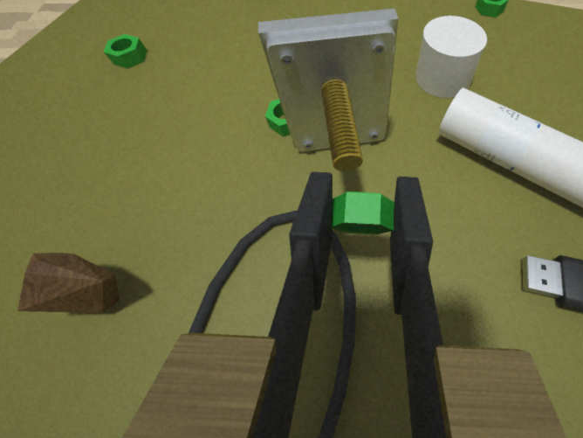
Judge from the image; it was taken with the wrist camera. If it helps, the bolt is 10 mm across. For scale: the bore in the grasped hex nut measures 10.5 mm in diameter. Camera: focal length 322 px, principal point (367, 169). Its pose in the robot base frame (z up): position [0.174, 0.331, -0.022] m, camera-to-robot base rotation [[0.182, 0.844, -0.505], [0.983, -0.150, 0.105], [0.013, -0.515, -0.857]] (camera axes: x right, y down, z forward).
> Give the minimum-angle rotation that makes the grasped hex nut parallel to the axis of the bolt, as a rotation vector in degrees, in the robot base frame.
[0, -10, 13]

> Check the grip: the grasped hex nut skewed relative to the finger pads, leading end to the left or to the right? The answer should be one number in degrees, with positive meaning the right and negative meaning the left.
0

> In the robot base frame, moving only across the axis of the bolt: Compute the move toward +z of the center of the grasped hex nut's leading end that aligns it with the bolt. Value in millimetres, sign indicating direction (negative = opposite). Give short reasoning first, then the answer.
Move to the right ≈ -2.5 mm, along [0.00, 1.00, 0.07]
Move away from the viewer ≈ 0.5 mm, along [0.00, 0.07, -1.00]
z: -2.5 × 0.07 + 0.5 × -1.0 = -0.7 mm
=> -0.7

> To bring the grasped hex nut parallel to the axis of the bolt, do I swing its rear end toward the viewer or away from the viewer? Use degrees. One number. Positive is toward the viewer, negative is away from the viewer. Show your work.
If it were straight, the grasped hex nut would be seen about 65° from end-on
It's seen about 74° from end-on
Its rear end leans 74 - 65 = 9° away from the viewer, so its leading end points toward the viewer
=> 9

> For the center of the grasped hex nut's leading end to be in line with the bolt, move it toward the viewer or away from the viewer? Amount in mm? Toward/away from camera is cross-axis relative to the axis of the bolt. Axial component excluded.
away, 0.5 mm

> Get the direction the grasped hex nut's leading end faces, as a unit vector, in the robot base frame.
[-0.96, 0.22, 0.17]

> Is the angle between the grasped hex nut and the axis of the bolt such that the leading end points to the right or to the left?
right

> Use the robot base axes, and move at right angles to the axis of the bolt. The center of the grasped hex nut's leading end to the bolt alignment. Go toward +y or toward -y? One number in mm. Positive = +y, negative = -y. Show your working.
Move to the right ≈ -2.5 mm, along [0.00, 1.00, 0.07]
Move away from the viewer ≈ 0.5 mm, along [0.00, 0.07, -1.00]
y: -2.5 × 1.0 + 0.5 × 0.07 = -2.5 mm
=> -2.5

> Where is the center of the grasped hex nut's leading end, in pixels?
(363, 200)

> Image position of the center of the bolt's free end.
(348, 163)

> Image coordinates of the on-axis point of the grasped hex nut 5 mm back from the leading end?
(362, 216)

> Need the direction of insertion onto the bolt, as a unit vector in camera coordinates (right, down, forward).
[-0.18, -0.84, 0.50]

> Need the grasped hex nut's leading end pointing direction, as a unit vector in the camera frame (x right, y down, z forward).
[0.05, -0.93, 0.36]

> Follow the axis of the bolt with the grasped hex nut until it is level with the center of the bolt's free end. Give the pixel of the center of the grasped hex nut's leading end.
(355, 161)
